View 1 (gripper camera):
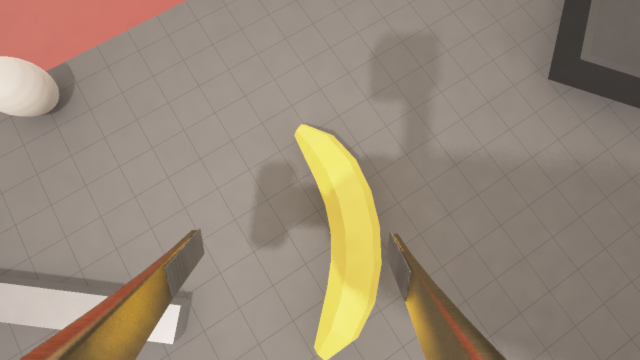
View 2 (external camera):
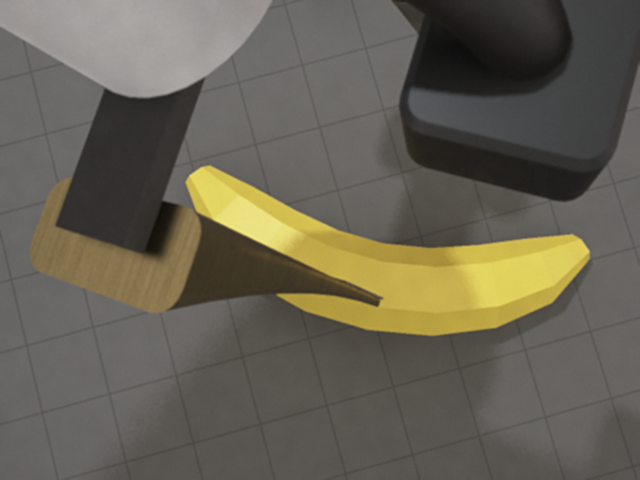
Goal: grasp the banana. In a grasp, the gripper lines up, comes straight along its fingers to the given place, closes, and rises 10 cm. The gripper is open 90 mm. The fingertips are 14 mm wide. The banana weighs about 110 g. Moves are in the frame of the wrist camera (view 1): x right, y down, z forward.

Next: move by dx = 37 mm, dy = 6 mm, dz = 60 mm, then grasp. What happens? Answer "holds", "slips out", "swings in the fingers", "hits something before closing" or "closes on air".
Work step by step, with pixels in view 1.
Open fingertips: (292, 228) and (415, 231)
Their height above the table: 14 mm
Way in: clear.
The fingers overlap it by 23 mm from their tips.
Width at the pads: 36 mm
Once gripped, the pads press on it about 10° from head-on.
Weight: about 110 g
Center of mass: (344, 229)
The pads can hold that.
Answer: holds

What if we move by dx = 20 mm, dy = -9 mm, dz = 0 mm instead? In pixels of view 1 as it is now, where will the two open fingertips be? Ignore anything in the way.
(244, 223) and (429, 226)

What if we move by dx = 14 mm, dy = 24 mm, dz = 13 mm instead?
(240, 279) and (407, 282)

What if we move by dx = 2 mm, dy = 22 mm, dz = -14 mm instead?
(191, 301) and (401, 304)
